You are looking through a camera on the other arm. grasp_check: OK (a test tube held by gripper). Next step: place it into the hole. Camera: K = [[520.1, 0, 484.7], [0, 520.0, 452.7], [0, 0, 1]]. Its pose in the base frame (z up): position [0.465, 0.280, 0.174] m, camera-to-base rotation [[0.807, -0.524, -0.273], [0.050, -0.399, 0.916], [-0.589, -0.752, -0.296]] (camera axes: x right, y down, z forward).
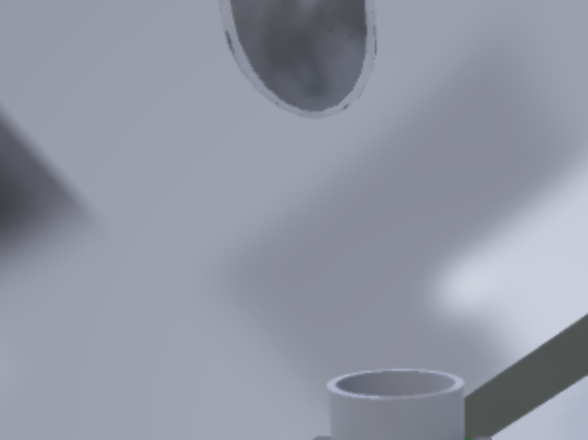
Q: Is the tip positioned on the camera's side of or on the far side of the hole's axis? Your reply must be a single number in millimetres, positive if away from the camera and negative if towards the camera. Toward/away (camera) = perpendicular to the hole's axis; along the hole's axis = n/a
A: -3.2
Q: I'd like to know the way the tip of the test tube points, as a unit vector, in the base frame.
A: [-0.57, -0.04, -0.82]
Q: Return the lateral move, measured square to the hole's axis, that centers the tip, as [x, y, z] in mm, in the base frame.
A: [6.8, 5.7, -5.5]
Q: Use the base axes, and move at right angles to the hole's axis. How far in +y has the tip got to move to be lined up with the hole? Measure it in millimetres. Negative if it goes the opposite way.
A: +5.7
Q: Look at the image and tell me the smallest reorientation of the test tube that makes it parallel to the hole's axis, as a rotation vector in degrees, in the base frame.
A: [-1, 2, 0]
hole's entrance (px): (396, 382)
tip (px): (312, 115)
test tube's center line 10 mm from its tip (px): (302, 26)
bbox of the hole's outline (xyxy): [335, 370, 455, 396]
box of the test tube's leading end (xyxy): [297, 111, 327, 118]
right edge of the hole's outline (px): (454, 380)
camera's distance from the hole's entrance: 9.2 cm
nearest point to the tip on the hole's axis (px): (384, 125)
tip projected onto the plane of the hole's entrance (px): (336, 388)
